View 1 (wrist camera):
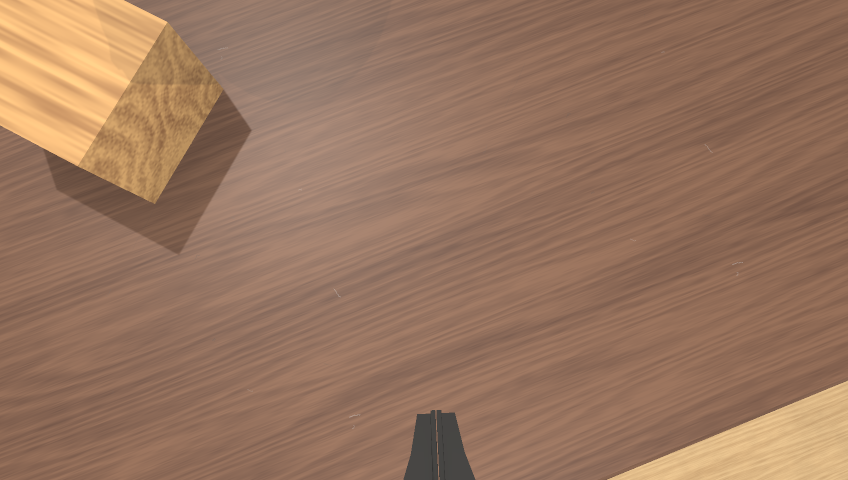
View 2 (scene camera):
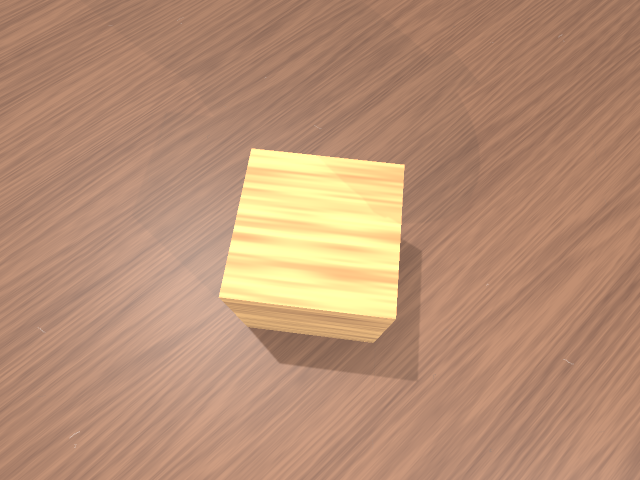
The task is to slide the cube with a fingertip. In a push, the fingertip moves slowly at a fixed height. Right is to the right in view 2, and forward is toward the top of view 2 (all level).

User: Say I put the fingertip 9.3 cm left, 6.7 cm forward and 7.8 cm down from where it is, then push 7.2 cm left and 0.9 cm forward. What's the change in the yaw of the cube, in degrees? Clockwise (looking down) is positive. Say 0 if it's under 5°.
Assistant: -24
